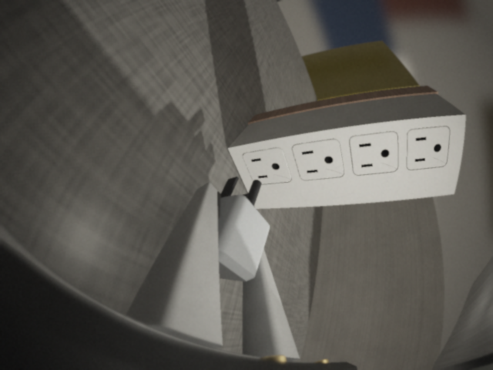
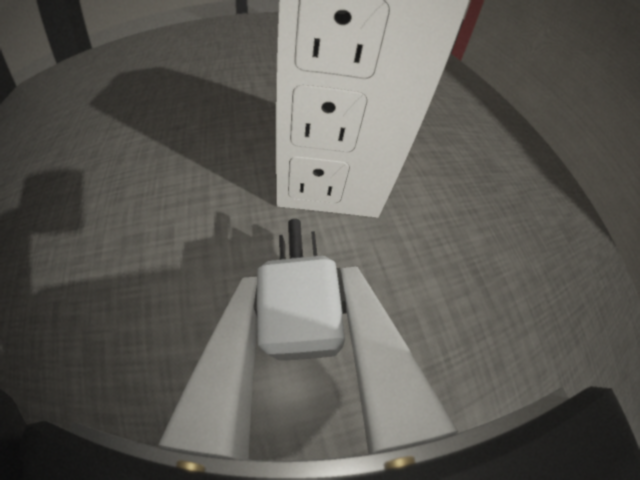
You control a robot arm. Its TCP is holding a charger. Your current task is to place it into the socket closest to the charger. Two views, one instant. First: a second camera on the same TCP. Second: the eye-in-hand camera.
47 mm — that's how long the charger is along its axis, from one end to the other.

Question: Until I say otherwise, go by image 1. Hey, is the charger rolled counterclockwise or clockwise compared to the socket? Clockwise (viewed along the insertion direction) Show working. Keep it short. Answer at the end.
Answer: Across its tip, its midline runs from (240, 174) to (255, 193)
Matched to the socket, that would run from (242, 174) to (253, 193)
So it's rolled about 9° counterclockwise
=> Counterclockwise
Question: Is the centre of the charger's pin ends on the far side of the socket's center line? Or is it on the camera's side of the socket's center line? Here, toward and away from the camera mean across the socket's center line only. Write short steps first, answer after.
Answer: Image 1: tip at (248, 184), socket at (266, 167)
Image 2: tip at (296, 229), socket at (317, 181)
Let g be the gap along the axis, d the offset away from image 1's camera, and s the offset to the right in image 1
s ≈ -4.8 mm
In image 1 it looks 12.1 mm out along the axis: 0.61 g + 0.79 d + 0.02 s = 12.1
In image 2 it looks -6.6 mm across the axis (right is positive): 0.7 d + 0.71 s = -6.6
Solving: g = 25.9 mm, d = -4.6 mm
=> Camera's side
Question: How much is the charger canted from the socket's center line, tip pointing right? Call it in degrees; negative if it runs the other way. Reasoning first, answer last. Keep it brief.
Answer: Tip at (248, 184)
30 mm back along its center line: (228, 233)
If it were straight, that would be at (223, 227)
The difference has a component of 6.9 px right
At about 2.34 px/mm, that's 6.9 / 2.34 = 2.9 mm
Its tail end leans asin(2.9 / 30) = 6° that way, so its tip points left
=> -6
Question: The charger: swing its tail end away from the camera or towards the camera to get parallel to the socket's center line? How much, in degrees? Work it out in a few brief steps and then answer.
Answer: If it were straight, the charger would be seen about 44° from end-on
It's seen about 50° from end-on
Its tail end leans 50 - 44 = 6° away from the camera, so its tip points towards the camera
=> 6° towards
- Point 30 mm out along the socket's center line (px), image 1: (250, 199)
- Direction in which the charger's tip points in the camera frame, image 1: [0.31, -0.70, 0.64]
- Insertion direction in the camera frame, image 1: [0.37, -0.59, 0.71]
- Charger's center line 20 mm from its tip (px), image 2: (299, 277)
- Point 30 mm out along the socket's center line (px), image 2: (312, 240)
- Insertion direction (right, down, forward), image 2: [0.06, -0.85, 0.53]
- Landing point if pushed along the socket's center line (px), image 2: (301, 180)
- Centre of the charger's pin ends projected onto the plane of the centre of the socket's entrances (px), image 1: (262, 158)
